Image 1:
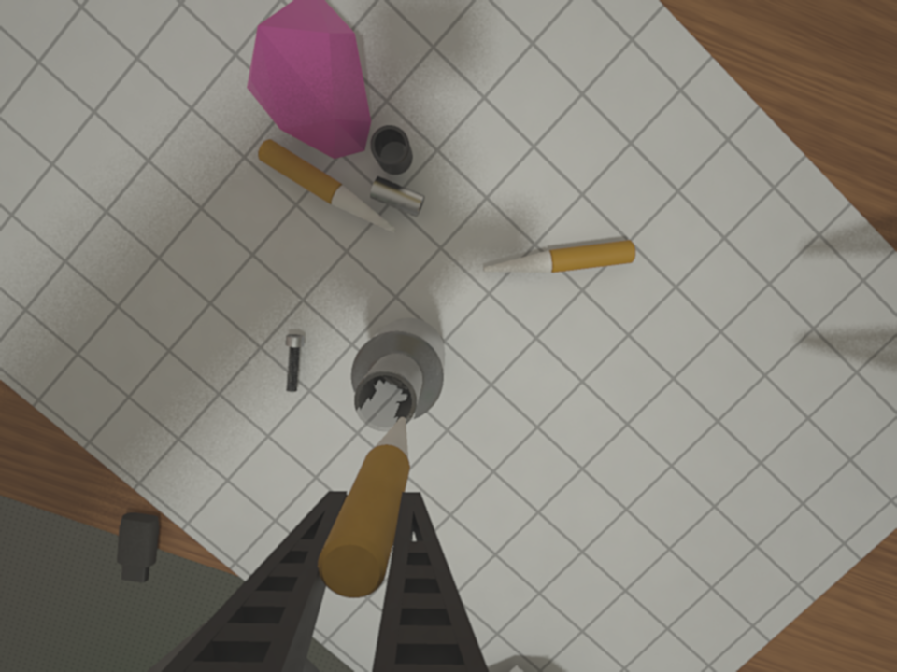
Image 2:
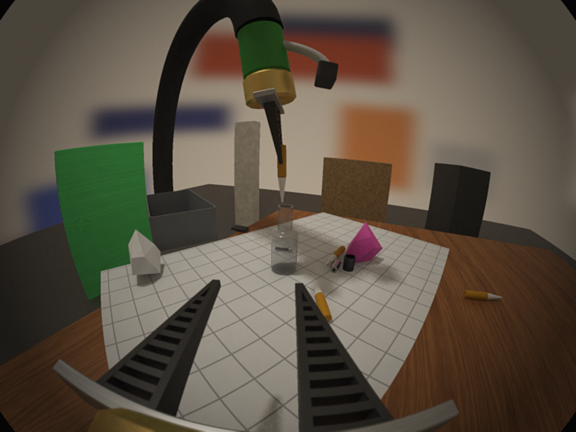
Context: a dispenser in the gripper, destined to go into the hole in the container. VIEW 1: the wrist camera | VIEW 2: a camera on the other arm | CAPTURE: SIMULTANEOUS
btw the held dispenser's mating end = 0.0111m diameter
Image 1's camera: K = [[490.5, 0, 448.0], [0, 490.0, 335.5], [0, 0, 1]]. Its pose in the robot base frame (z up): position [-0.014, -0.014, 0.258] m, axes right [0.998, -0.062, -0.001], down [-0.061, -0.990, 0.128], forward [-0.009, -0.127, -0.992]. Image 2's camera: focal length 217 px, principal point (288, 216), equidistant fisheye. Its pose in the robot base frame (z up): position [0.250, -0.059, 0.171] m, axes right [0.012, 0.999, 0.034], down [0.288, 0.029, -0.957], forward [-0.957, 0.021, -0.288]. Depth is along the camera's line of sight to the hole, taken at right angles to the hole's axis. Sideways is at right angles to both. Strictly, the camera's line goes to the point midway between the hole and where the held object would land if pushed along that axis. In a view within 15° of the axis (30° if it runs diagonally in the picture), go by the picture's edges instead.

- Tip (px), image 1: (402, 420)
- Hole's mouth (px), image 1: (385, 401)
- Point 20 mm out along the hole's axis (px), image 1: (376, 419)
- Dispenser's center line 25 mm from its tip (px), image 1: (391, 451)
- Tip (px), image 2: (282, 202)
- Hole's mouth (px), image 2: (285, 206)
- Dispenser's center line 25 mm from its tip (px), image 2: (282, 183)
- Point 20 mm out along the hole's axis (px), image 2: (286, 191)
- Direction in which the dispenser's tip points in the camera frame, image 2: [0.01, 0.96, 0.27]
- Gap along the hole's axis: 6.8 mm
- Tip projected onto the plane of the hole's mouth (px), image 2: (282, 207)
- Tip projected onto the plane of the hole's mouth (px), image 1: (404, 414)
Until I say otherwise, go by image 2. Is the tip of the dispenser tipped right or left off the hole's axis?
Right
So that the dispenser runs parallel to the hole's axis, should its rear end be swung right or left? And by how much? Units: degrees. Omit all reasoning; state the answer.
2° right
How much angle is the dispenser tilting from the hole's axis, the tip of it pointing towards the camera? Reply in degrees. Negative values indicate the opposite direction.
1
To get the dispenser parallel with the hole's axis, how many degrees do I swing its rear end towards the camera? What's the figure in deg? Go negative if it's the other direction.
1
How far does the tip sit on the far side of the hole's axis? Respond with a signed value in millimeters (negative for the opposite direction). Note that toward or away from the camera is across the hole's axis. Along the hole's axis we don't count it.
-6.1
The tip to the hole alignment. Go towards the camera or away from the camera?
Away
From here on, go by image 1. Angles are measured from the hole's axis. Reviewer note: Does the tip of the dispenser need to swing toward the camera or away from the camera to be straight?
The tip needs to swing 3° away from the camera.
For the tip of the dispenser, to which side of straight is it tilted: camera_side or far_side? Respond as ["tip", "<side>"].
["tip", "camera_side"]
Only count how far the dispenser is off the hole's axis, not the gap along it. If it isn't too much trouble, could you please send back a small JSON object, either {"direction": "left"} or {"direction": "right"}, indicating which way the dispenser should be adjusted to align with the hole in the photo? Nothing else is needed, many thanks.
{"direction": "left"}
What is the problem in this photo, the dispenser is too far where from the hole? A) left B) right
B
